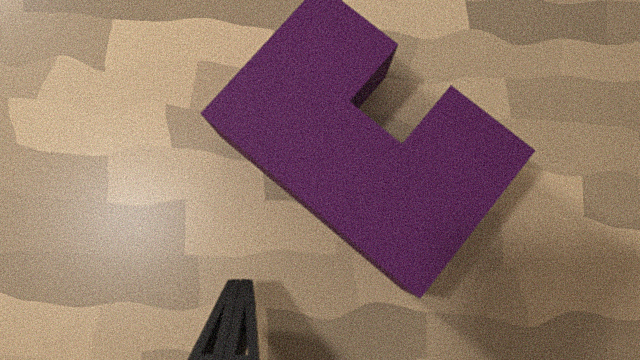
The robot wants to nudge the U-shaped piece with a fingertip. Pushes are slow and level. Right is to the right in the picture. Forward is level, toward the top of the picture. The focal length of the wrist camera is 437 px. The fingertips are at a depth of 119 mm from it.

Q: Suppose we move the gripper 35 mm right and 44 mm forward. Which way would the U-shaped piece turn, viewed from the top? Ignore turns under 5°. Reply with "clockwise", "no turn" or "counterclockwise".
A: no turn
